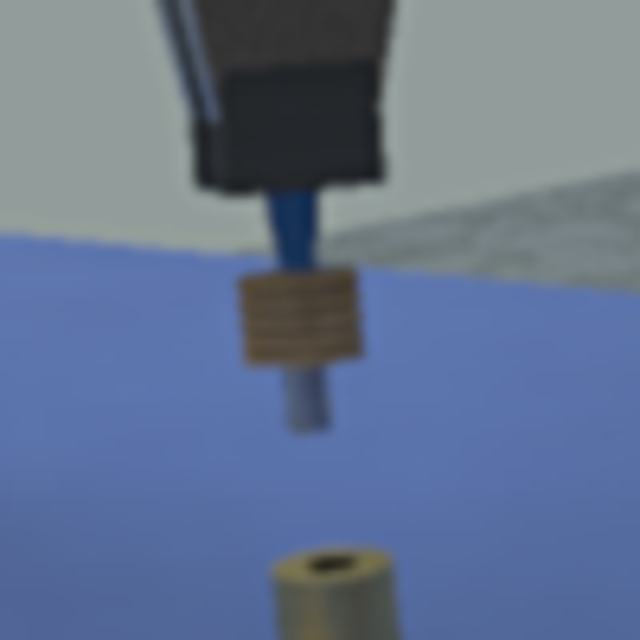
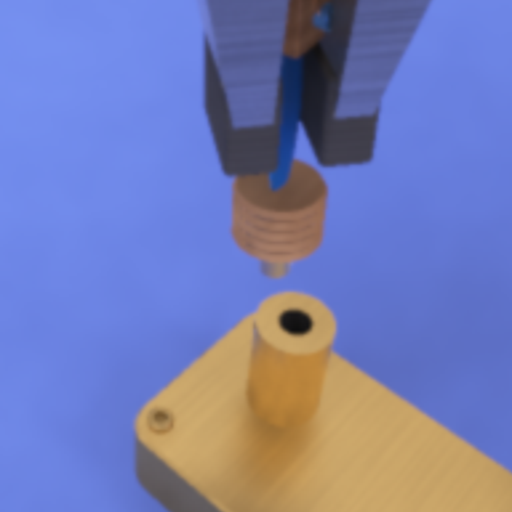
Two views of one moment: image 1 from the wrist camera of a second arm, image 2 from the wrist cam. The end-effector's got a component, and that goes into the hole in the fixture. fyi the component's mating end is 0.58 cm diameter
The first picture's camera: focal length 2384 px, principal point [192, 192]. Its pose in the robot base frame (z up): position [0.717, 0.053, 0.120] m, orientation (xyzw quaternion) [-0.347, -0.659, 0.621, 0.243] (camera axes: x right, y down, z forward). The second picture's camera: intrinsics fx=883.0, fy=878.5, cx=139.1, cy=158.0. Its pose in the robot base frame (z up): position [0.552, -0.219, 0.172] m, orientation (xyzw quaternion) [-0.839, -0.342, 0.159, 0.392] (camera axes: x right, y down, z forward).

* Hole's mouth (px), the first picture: [332, 563]
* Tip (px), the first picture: [309, 429]
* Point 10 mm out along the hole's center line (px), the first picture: [323, 483]
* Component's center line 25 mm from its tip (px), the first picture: [293, 226]
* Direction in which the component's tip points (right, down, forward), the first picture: [0.08, 0.99, 0.06]
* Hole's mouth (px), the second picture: [295, 322]
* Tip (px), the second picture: [274, 267]
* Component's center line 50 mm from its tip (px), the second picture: [291, 16]
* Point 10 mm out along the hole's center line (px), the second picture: [302, 286]
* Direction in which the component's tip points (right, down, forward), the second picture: [0.05, 0.79, 0.61]
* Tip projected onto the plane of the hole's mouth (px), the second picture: [266, 323]
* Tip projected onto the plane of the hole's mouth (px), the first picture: [323, 552]
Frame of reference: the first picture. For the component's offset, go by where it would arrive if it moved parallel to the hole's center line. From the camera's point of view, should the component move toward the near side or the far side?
Toward the near side.
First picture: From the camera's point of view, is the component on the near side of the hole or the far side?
The far side.
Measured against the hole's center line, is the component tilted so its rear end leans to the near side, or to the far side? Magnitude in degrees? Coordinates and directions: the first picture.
Far side, 3°
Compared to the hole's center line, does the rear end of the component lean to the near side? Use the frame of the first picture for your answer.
No
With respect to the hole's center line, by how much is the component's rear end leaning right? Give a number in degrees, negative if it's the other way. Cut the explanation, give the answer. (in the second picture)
-3
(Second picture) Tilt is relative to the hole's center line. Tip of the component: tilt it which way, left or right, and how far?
3° to the left
